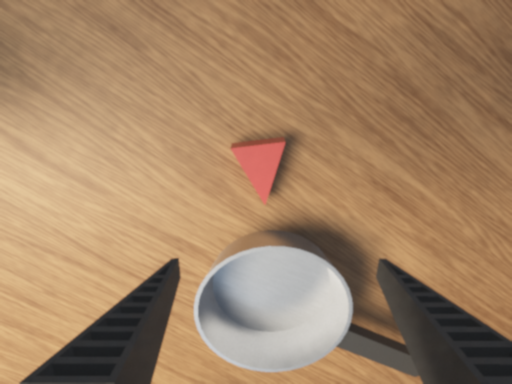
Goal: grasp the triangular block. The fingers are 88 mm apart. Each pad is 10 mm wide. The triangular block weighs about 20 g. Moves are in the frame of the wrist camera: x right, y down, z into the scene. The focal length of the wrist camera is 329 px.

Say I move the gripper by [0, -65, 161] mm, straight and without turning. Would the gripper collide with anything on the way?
Yes
